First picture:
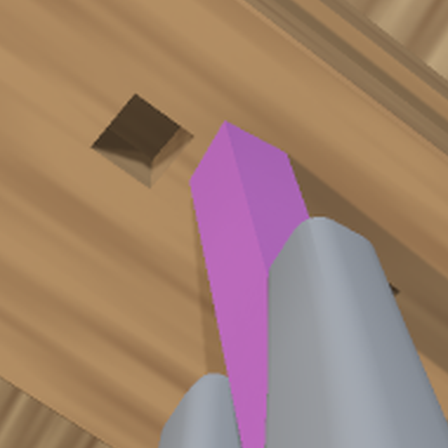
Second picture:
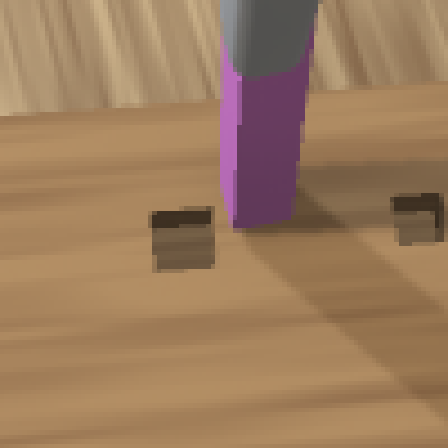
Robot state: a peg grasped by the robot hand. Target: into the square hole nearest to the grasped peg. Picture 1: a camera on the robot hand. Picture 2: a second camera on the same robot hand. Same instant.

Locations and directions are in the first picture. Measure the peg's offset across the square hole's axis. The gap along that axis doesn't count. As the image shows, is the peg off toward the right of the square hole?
Yes
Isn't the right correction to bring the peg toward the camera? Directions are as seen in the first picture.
Yes
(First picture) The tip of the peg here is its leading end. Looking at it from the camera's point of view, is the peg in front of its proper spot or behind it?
behind
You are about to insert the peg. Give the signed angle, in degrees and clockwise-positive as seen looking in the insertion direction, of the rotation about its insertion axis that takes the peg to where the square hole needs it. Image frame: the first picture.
+8°
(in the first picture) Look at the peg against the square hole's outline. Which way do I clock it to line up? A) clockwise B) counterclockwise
A
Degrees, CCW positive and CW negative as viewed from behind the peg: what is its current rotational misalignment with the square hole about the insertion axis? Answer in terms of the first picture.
8°
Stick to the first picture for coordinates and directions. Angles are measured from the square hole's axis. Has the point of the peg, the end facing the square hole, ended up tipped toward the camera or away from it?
Away from it
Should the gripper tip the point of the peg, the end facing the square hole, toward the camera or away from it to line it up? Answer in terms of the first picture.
Toward the camera
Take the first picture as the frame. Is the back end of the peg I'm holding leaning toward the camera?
Yes.
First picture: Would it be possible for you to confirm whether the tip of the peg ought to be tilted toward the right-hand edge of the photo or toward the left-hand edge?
It ought to be tilted toward the right-hand edge.
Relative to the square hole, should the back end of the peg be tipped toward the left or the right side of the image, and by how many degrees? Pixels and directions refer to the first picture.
Toward the left side, 5 degrees
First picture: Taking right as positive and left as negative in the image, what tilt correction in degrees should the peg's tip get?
5°
